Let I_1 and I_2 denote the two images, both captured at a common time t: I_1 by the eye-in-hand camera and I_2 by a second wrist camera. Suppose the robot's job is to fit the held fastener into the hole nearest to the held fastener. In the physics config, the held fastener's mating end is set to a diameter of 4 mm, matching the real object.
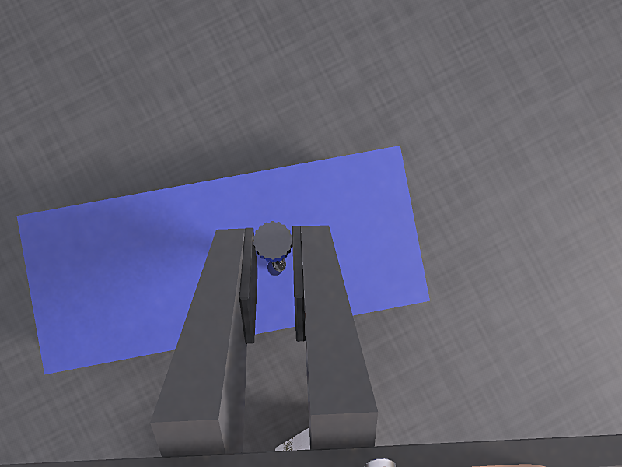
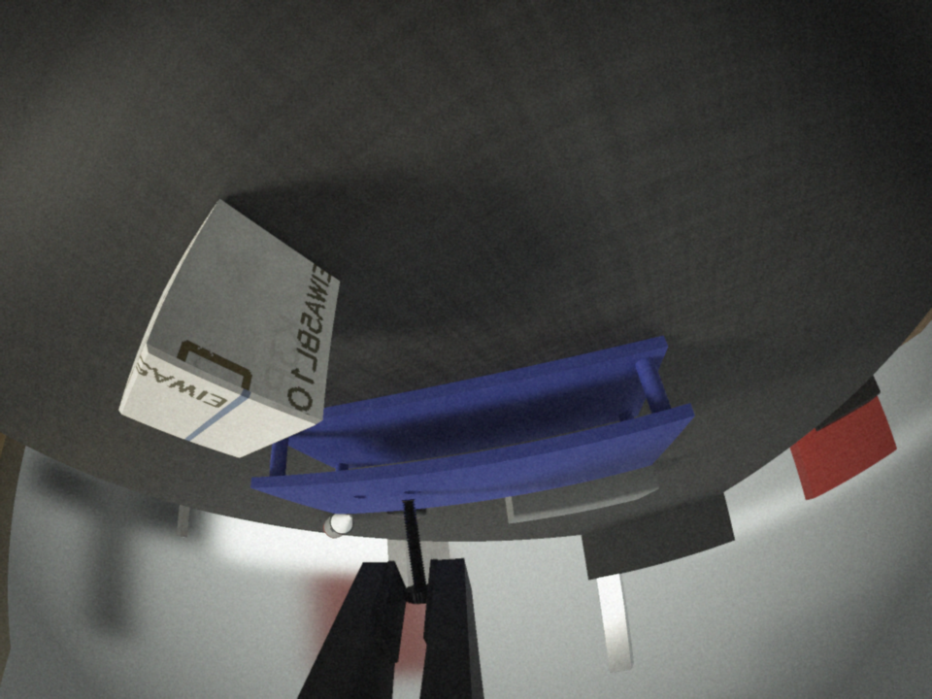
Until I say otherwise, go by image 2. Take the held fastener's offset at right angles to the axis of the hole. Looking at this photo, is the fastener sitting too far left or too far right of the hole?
It's sitting too far left.
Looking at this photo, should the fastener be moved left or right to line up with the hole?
It should be moved right.
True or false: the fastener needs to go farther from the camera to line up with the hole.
False
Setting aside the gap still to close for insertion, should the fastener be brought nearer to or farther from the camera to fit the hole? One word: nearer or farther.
nearer
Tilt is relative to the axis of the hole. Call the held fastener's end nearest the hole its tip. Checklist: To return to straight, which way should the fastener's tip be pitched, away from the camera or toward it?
The tip should be pitched 13° away from the camera.
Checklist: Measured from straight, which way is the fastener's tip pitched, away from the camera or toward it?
The tip is pitched 13° toward the camera.
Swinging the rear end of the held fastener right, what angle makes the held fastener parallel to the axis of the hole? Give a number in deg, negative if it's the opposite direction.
-4
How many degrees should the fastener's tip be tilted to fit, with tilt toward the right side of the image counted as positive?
4°
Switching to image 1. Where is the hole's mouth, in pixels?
(275, 267)
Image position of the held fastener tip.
(279, 265)
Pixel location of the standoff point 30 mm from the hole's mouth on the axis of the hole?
(269, 271)
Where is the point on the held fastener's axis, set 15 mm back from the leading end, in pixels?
(276, 253)
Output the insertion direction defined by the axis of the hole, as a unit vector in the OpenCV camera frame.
[-0.02, 0.03, 1.00]
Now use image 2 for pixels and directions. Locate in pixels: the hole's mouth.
(412, 492)
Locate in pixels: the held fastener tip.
(408, 499)
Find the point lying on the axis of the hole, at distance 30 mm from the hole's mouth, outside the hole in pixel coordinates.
(419, 599)
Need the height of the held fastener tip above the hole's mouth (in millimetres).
2 mm
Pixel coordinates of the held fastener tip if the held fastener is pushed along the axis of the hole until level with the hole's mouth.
(407, 493)
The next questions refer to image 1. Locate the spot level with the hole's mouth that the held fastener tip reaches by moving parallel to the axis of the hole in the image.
(279, 264)
